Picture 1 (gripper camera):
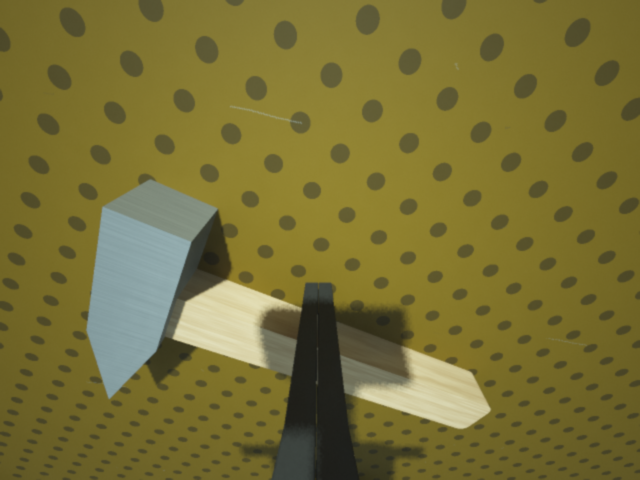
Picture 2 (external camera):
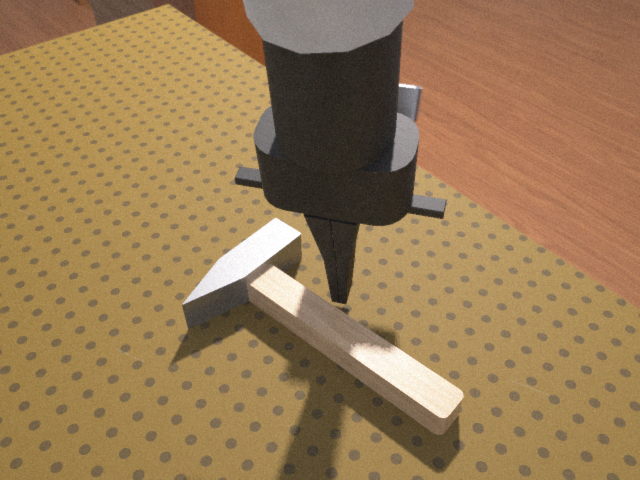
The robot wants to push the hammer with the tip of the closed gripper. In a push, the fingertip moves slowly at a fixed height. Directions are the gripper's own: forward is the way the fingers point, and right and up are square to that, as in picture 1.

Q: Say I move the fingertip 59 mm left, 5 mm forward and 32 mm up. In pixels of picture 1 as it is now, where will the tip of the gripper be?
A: (152, 221)

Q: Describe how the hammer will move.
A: It slides, and turns counterclockwise by about 25° (seen from above).
